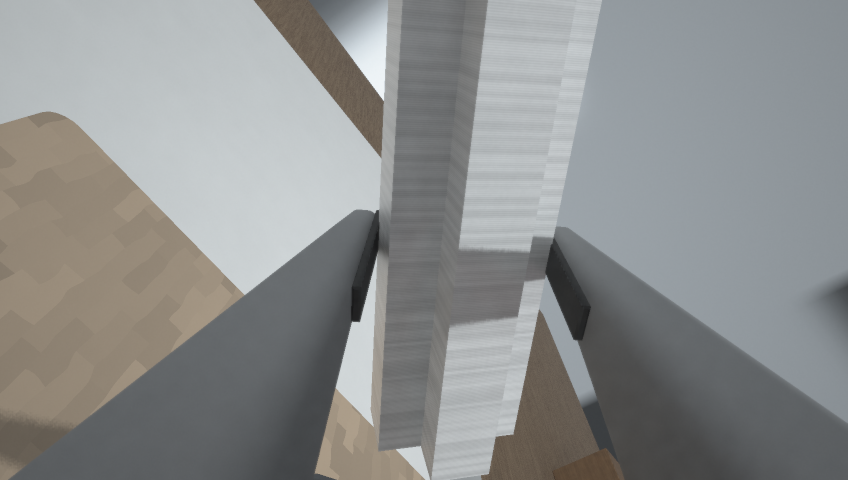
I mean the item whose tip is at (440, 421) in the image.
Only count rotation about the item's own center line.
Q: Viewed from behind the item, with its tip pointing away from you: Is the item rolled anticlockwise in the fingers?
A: yes
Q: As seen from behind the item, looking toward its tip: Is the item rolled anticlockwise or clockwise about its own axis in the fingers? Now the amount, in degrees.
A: anticlockwise, 15°
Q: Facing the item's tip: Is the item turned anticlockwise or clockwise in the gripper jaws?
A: clockwise
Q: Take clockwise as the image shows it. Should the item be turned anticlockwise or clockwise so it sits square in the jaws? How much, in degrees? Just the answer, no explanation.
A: clockwise, 15°
